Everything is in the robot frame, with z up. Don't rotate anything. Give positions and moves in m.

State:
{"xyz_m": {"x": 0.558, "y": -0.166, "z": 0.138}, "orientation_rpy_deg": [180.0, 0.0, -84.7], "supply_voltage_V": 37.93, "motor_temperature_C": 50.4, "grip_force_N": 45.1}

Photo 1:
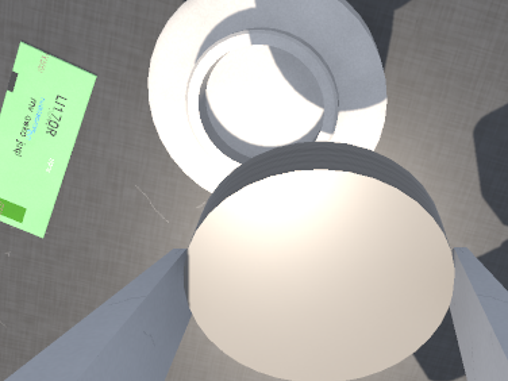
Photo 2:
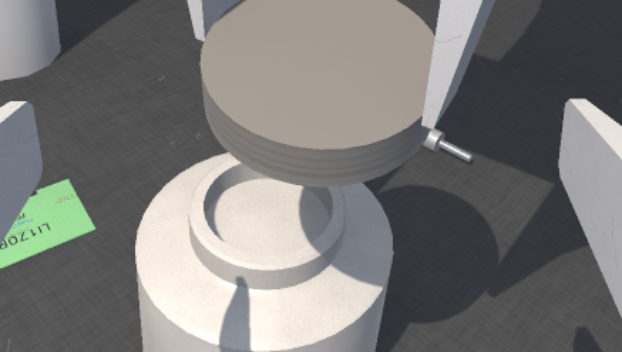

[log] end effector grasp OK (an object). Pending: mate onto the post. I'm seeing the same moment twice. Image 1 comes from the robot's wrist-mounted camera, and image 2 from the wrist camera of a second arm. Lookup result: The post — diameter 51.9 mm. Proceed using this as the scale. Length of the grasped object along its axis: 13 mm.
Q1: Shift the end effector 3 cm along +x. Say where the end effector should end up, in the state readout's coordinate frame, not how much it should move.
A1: {"x": 0.588, "y": -0.166, "z": 0.138}

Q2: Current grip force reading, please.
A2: 45.1 N
